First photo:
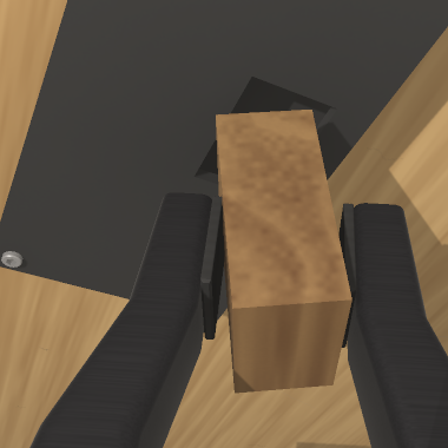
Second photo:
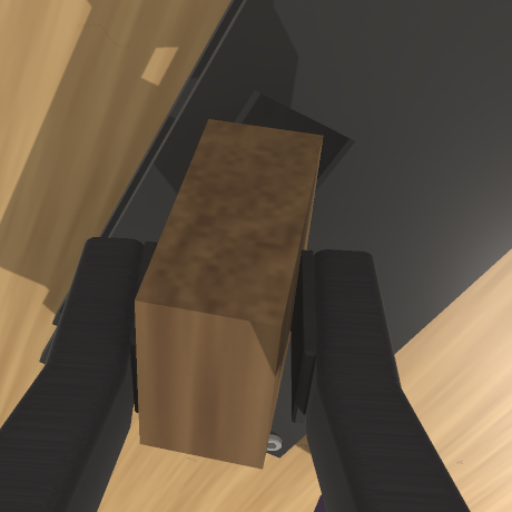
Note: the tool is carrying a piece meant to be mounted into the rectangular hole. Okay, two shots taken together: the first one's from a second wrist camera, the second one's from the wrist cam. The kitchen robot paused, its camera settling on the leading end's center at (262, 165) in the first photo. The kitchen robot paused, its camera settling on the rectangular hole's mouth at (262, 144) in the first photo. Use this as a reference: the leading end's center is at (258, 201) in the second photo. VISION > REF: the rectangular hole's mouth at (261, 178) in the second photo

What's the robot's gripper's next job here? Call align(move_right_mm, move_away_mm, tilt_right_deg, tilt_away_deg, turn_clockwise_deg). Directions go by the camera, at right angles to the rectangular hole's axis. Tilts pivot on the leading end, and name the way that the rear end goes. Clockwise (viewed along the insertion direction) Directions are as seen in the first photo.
align(0.1, -0.1, -5, -3, 25)
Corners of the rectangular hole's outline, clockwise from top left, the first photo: (252, 76), (337, 108), (271, 201), (194, 176)
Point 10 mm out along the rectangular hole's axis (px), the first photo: (262, 176)
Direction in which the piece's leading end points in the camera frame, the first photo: [-0.09, -0.79, 0.61]
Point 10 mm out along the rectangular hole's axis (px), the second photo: (256, 214)
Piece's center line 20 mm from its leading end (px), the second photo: (236, 276)
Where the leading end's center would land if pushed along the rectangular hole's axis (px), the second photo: (261, 178)
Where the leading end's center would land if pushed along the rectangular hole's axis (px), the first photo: (262, 144)
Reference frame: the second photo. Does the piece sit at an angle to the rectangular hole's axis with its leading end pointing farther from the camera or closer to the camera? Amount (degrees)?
2° farther
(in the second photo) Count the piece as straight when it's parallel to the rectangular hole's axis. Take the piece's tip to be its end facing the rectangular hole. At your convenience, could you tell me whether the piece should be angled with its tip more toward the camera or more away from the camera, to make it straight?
Toward
